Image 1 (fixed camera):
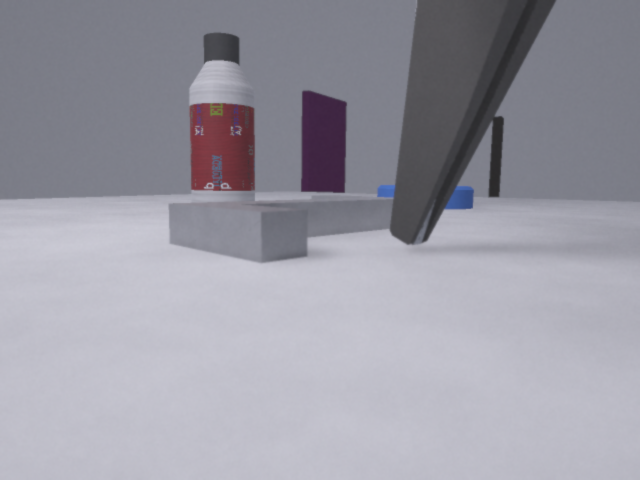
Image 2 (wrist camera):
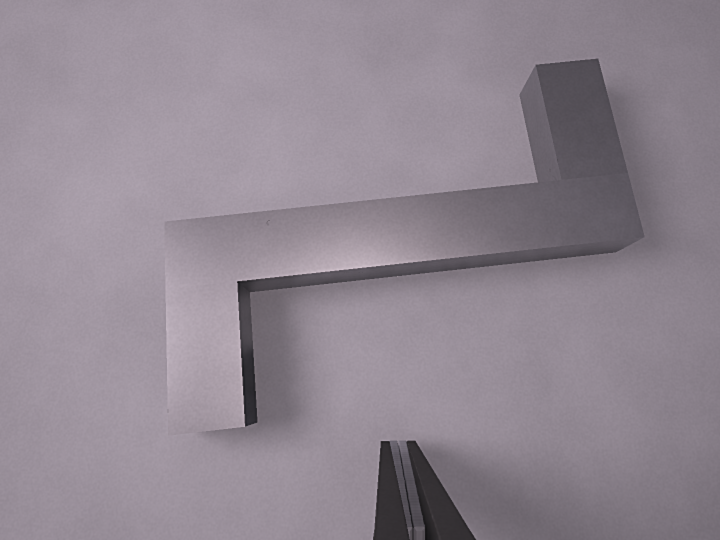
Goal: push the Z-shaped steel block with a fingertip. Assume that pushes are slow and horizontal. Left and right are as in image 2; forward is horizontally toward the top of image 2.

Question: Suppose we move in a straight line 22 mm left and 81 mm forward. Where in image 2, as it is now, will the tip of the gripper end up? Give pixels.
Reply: [322, 177]

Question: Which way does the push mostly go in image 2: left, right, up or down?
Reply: up

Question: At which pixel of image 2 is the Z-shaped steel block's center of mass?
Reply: [401, 237]

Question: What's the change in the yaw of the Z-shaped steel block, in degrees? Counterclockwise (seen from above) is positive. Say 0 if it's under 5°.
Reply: -26

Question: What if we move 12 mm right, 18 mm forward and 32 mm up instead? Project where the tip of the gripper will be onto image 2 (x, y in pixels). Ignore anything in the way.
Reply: [463, 391]

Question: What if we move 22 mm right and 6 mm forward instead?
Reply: [476, 435]
